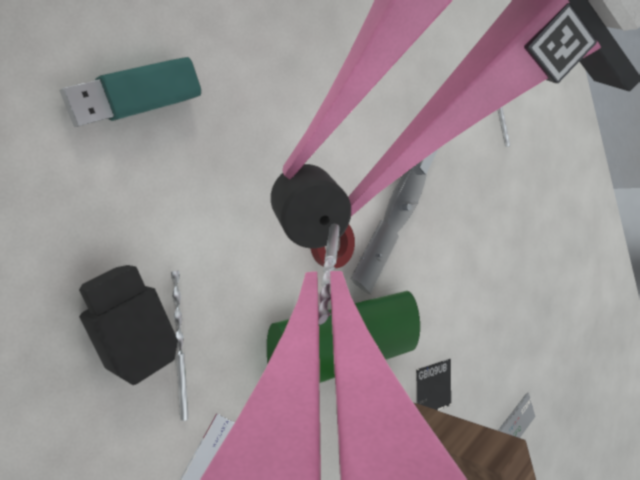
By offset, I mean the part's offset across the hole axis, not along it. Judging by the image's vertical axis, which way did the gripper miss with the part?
Down
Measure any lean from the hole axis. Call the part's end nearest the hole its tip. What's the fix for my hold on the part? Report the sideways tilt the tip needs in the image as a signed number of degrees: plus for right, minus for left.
-19°
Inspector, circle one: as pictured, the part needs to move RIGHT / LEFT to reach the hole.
Left
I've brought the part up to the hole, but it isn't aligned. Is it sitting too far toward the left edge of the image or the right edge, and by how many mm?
The right edge, 2.6 mm
